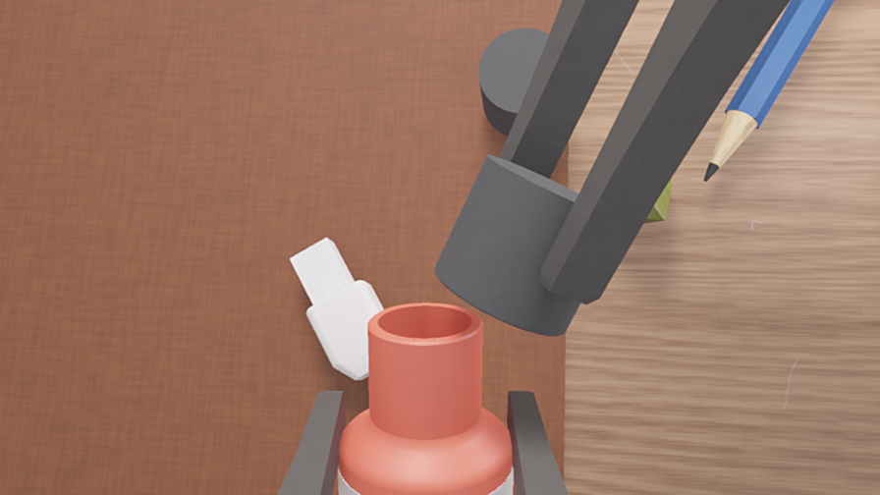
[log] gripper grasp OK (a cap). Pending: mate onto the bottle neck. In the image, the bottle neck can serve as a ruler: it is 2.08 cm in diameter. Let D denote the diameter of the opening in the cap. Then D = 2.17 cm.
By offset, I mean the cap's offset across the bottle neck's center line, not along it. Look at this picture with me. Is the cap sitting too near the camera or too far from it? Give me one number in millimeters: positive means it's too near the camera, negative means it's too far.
+2.7 mm
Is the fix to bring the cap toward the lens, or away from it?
Away from the lens, 2.7 mm.
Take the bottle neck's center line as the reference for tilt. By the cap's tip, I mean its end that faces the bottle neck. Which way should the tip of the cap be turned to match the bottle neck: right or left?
Right
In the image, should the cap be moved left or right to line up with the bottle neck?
Left
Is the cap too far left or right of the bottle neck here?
right
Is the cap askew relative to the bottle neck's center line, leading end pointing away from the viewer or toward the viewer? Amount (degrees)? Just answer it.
1.4 degrees toward
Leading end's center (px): (499, 299)
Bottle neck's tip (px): (425, 321)
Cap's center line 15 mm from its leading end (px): (537, 222)
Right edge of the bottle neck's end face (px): (480, 321)
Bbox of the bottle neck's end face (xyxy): [369, 303, 480, 341]
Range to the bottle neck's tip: 12.5 cm
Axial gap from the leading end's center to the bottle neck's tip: 5.2 mm
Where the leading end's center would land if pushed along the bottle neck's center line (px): (498, 327)
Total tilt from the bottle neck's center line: 24.4 degrees
